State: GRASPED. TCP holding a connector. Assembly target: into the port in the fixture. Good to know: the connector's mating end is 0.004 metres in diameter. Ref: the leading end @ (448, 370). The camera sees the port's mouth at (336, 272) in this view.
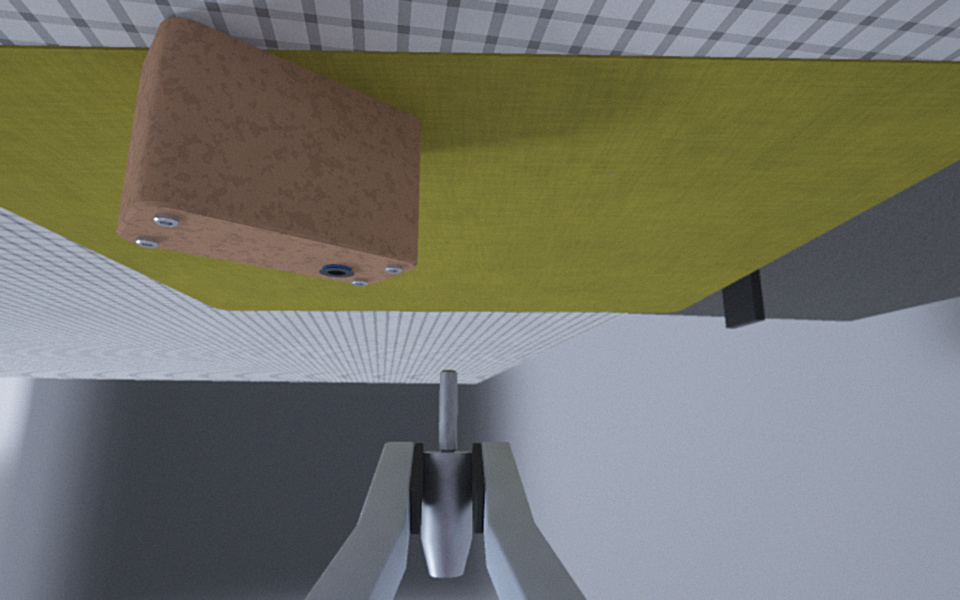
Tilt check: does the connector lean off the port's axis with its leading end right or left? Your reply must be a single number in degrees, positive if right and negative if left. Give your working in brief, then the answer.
Leading end at (448, 370)
30 mm back along its center line: (447, 509)
If it were straight, that would be at (447, 509)
The difference has a component of 0.0 px left
At about 4.62 px/mm, that's 0.0 / 4.62 = 0.0 mm
Its rear end leans asin(0.0 / 30) = 0° that way
So: 0
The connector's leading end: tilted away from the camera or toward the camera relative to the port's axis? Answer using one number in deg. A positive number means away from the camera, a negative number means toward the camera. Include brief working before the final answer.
If it were straight, the connector would be seen about 84° from end-on
It's seen about 84° from end-on
Its rear end leans 84 - 84 = 0°
So: 0
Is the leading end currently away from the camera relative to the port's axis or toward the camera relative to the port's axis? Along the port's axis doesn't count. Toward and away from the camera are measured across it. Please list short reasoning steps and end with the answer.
Leading end at (448, 370), port at (336, 272)
Gap along the axis ≈ 23.3 mm
Pushed straight in, it lands at (450, 271)
Its miss has a component of 5.7 px toward the camera
Scale that way ≈ 1.14 px/mm
Offset = 5.7 / 1.14 = 5.0 mm
So: toward
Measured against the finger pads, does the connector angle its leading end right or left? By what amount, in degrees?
0°
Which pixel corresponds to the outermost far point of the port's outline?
(337, 275)
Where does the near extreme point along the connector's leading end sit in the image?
(449, 369)
